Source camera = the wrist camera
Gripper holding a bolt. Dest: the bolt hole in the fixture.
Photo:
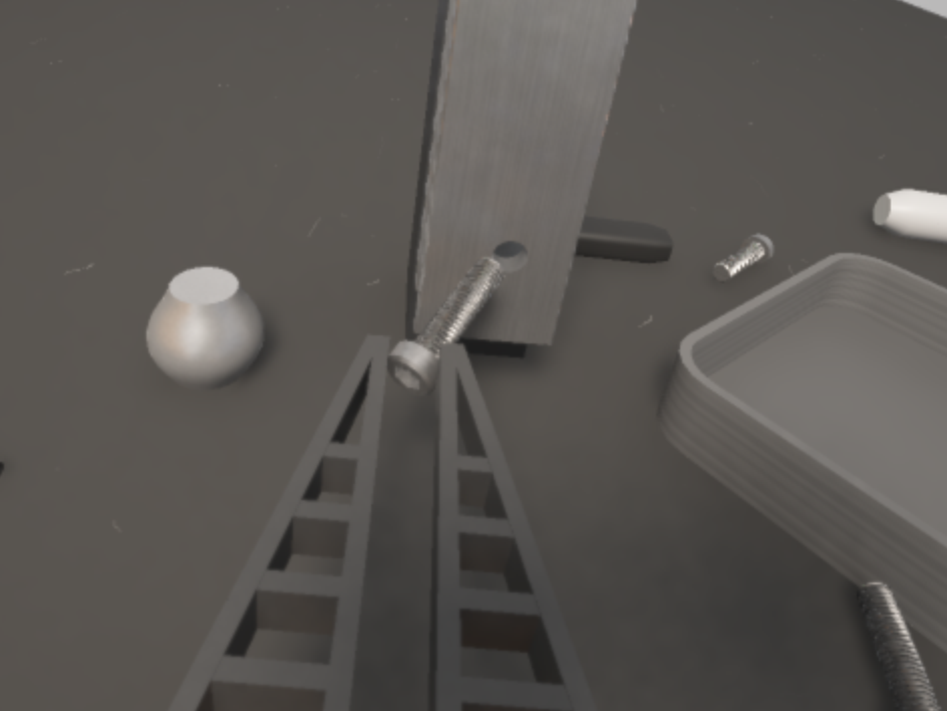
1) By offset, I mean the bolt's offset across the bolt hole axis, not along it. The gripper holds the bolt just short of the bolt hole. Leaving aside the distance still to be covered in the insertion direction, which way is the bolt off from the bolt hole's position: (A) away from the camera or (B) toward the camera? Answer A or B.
B
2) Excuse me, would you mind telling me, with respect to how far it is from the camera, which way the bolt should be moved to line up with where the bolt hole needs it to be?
Farther from the camera
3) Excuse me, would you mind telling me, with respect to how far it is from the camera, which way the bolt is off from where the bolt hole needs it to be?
Too near the camera
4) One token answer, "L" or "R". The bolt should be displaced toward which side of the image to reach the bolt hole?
R
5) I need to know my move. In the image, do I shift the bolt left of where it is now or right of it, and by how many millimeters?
Right of it, 3.9 mm
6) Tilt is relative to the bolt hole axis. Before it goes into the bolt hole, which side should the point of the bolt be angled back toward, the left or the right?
It should be angled back toward the left.
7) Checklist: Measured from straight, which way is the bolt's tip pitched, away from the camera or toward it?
The tip is pitched 9° toward the camera.
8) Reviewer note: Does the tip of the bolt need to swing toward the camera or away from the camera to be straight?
The tip needs to swing 9° away from the camera.
